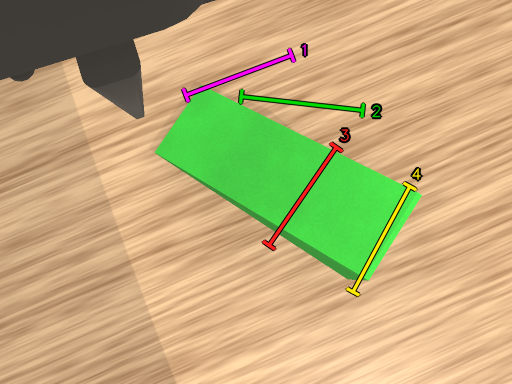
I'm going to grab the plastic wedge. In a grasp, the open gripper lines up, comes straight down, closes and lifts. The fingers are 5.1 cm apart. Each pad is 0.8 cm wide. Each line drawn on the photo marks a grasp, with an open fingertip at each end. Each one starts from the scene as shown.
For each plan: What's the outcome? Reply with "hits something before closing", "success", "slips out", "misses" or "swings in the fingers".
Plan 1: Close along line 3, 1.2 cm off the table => success
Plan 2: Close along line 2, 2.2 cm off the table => misses
